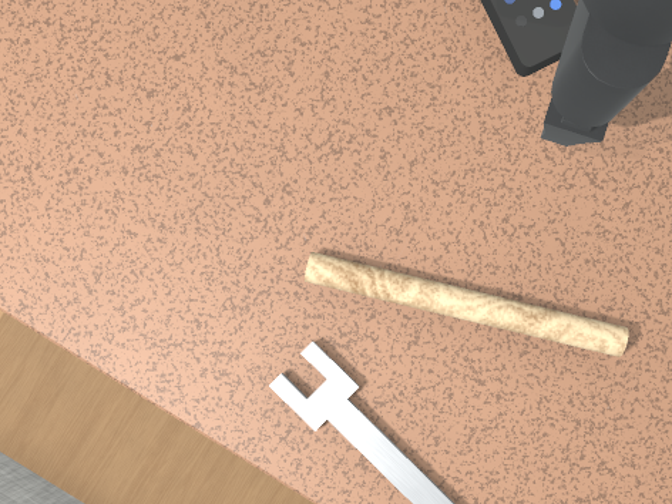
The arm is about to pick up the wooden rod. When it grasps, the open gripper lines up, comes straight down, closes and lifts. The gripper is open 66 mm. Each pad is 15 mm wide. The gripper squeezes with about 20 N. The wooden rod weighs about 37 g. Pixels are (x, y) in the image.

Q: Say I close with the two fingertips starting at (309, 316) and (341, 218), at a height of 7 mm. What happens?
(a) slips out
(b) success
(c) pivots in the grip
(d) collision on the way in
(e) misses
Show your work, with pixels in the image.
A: Way in: clear.
The fingers overlap it by 13 mm from their tips.
Width at the pads: 20 mm
Once gripped, the pads press on it head-on.
Weight: about 37 g
Center of mass: (465, 304), 92 mm horizontally from the middle of where it's gripped
The pads can hold that.
Answer: b
